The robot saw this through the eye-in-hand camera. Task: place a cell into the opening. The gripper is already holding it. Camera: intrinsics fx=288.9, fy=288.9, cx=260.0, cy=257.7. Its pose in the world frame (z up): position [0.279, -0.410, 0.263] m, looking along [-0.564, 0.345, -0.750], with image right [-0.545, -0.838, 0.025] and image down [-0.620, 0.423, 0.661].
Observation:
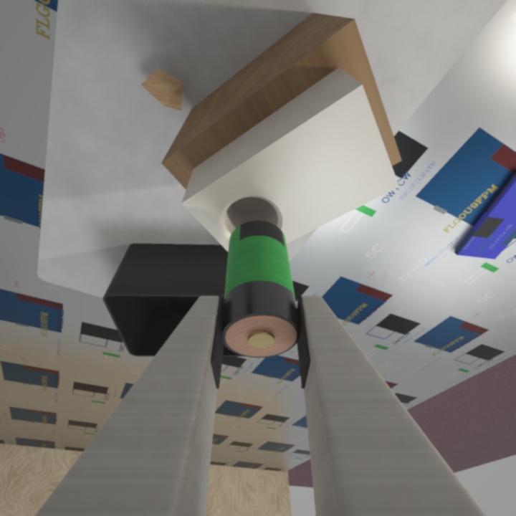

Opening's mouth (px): (251, 223)
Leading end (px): (257, 243)
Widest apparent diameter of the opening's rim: 54 px
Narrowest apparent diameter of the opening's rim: 45 px
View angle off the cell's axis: 38.2°
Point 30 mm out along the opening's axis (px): (251, 264)
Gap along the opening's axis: 13 mm
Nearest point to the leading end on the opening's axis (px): (251, 239)
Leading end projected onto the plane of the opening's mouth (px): (257, 226)

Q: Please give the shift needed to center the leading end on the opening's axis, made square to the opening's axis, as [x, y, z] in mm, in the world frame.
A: [3.4, 1.0, 0.0]

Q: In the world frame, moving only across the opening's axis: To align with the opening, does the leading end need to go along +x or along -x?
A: +x

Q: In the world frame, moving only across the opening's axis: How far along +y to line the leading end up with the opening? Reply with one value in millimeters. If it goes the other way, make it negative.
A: 1

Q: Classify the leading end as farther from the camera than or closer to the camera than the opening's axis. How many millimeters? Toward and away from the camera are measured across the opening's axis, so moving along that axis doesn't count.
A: 2 mm farther

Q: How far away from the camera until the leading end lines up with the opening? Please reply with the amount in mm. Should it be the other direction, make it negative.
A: -2

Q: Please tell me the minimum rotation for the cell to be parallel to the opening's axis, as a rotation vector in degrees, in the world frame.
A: [0, 0, 0]

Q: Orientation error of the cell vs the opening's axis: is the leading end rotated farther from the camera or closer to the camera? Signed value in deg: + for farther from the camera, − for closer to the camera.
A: 0.3
